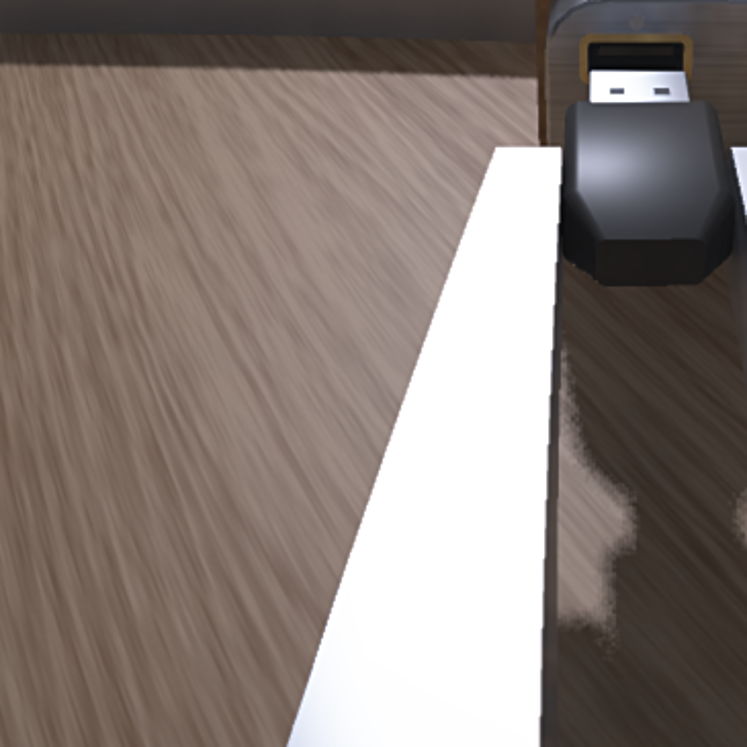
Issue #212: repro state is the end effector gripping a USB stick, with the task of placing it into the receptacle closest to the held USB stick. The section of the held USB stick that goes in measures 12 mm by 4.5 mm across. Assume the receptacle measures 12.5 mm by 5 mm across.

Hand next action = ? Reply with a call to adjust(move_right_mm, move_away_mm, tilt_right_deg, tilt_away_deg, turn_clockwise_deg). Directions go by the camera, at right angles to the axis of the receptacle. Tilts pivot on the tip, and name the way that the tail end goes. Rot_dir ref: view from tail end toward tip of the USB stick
adjust(0.0, -0.2, 0, 0, 0)
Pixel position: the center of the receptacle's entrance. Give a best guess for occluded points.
x=635, y=59
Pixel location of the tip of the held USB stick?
x=637, y=87
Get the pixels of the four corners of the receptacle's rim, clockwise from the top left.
x=587, y=41, x=684, y=42, x=682, y=76, x=587, y=76
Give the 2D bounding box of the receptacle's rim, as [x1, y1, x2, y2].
[587, 41, 684, 76]
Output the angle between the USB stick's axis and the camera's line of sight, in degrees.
26
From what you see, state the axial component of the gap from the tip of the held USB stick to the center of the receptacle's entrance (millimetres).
8
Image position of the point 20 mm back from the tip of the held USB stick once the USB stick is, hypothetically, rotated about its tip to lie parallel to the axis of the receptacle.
x=643, y=169
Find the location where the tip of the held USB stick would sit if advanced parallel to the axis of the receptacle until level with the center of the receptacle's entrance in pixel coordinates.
x=635, y=60
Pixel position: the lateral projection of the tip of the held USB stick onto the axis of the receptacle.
x=637, y=86
